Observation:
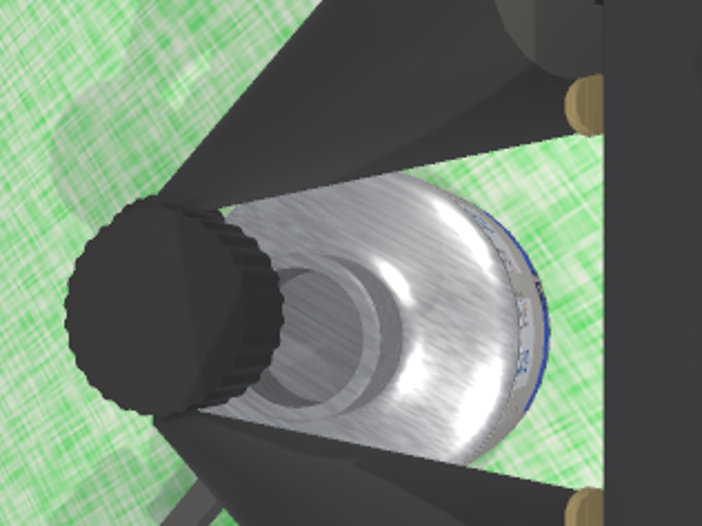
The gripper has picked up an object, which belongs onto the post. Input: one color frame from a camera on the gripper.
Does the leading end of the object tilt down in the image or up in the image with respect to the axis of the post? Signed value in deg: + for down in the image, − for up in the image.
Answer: 0.0

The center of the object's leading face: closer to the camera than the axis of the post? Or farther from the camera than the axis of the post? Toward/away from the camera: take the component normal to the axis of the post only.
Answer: farther

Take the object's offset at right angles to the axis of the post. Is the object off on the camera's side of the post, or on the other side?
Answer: the other side

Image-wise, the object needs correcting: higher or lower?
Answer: Lower

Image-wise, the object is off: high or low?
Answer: High

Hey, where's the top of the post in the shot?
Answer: [294, 337]

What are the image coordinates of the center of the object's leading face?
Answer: [193, 311]

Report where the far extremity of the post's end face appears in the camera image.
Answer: [219, 339]

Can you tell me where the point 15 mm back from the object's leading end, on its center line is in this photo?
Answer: [159, 311]

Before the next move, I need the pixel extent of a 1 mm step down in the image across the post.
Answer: 4.8

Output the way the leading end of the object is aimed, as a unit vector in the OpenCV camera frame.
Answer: [0.52, 0.00, 0.86]

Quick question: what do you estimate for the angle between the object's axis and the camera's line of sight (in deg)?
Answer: 26.8°

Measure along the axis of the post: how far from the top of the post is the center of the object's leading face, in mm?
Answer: 7.9 mm

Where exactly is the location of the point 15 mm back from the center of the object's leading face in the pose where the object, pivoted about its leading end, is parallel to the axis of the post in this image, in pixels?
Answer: [159, 311]

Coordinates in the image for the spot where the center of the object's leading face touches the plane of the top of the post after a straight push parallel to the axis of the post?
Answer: [209, 311]
